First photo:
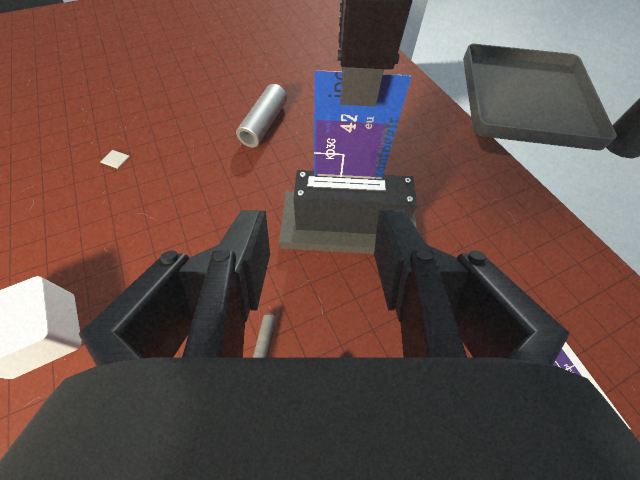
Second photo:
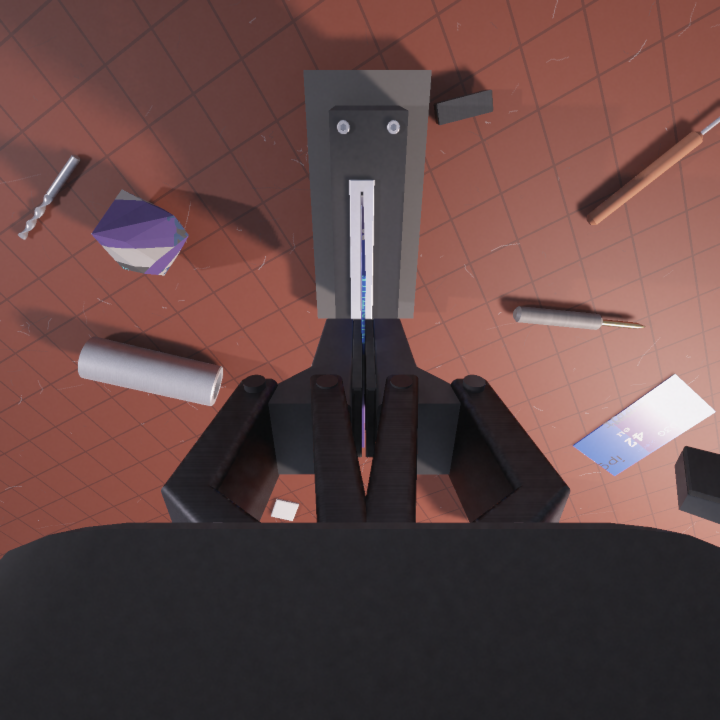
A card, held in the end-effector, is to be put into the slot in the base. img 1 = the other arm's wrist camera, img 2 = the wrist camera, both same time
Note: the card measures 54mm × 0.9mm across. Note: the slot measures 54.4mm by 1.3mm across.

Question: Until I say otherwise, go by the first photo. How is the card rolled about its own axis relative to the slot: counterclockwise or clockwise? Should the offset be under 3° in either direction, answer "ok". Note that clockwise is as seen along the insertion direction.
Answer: ok

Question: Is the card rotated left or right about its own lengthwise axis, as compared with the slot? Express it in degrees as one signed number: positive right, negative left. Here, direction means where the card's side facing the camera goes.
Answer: 0

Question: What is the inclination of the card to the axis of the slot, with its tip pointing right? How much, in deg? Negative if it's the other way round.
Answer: 0
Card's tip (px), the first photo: (347, 177)
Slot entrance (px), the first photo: (346, 182)
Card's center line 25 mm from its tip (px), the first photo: (351, 153)
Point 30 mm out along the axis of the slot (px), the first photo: (350, 155)
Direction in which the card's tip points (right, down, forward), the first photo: [-0.02, 0.50, 0.87]
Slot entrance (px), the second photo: (361, 255)
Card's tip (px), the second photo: (362, 260)
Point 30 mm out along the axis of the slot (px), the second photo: (361, 281)
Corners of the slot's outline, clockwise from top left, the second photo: (360, 194), (363, 194), (363, 308), (360, 308)
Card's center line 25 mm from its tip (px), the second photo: (362, 283)
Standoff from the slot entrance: 7.2 mm
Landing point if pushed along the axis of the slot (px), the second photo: (362, 255)
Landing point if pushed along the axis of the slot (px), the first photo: (346, 183)
